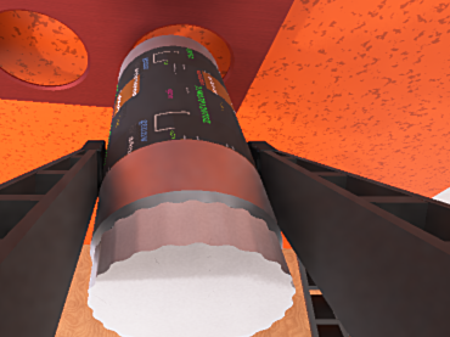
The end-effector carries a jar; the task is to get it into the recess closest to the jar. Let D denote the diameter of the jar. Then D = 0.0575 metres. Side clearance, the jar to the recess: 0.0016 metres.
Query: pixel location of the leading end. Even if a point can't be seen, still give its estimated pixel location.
(168, 81)

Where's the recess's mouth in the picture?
(179, 67)

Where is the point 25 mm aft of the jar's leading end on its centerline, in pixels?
(170, 104)

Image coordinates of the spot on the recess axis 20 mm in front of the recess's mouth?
(180, 92)

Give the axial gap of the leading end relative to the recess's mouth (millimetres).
12 mm

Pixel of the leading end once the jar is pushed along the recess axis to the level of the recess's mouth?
(168, 66)

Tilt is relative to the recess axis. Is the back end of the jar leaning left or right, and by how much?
Right, 3°

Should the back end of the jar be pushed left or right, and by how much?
Left, 3°

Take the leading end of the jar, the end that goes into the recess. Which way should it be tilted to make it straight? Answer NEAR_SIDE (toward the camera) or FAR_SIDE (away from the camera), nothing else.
NEAR_SIDE

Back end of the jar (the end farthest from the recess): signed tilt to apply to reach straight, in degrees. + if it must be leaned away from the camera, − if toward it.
20°

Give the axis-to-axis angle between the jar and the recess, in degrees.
20°
